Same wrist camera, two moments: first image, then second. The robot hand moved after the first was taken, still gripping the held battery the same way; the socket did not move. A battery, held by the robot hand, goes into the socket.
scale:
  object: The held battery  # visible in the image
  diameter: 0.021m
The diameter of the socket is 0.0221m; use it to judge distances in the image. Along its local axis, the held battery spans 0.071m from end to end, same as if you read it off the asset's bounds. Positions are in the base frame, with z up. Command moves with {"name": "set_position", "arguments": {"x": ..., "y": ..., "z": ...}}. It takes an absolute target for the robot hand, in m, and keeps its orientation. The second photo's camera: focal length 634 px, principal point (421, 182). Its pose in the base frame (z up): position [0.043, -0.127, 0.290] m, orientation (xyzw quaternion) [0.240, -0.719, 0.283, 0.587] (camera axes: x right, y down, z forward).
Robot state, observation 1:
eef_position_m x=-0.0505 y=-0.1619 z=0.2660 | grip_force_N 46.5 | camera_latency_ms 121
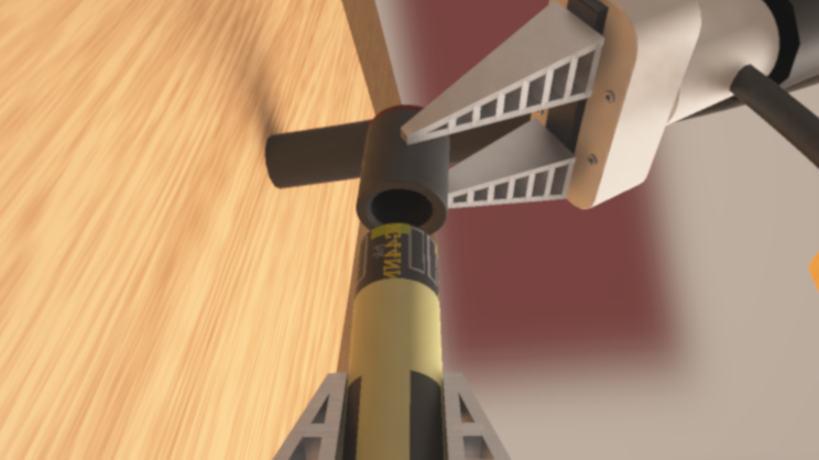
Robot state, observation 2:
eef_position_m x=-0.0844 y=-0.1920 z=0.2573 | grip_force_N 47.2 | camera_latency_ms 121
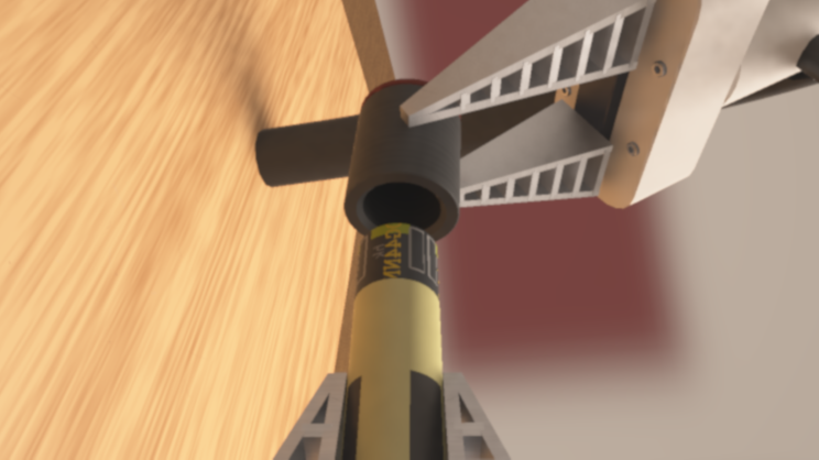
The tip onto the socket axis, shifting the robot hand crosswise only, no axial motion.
{"name": "set_position", "arguments": {"x": -0.0826, "y": -0.1920, "z": 0.2578}}
